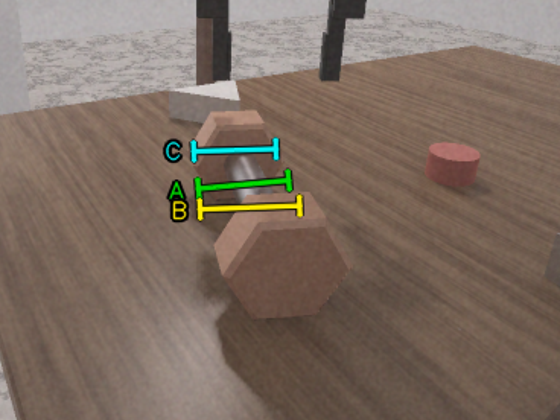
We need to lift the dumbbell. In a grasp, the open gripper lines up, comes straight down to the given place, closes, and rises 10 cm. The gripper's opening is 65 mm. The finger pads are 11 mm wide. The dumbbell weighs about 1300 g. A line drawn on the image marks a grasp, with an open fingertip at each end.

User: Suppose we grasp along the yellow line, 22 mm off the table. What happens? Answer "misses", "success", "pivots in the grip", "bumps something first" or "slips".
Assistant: success
